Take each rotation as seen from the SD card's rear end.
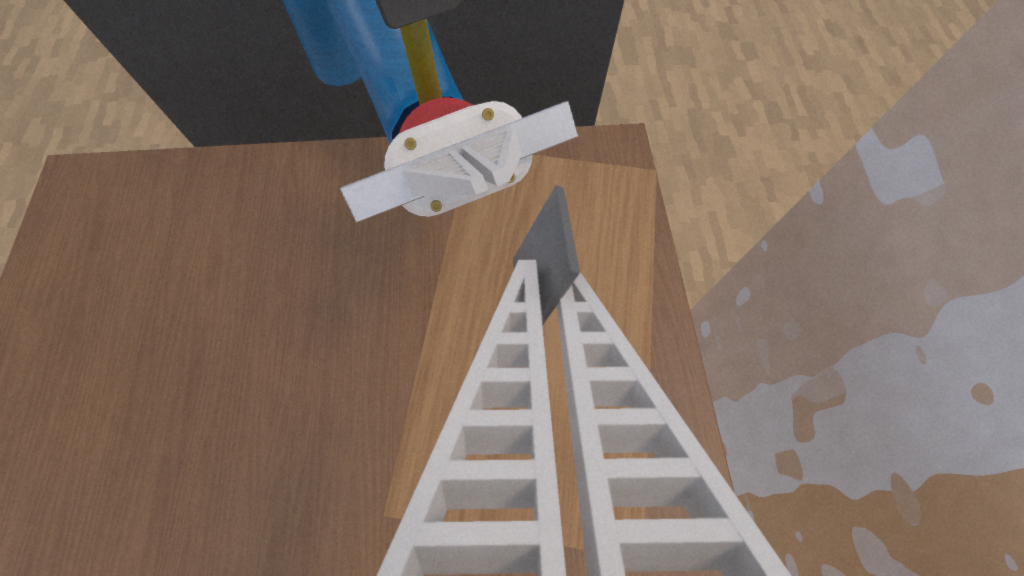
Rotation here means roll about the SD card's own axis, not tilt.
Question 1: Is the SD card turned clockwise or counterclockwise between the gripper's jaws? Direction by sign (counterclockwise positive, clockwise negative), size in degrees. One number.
-24
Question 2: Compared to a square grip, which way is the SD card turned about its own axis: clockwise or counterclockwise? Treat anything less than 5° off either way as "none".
Clockwise
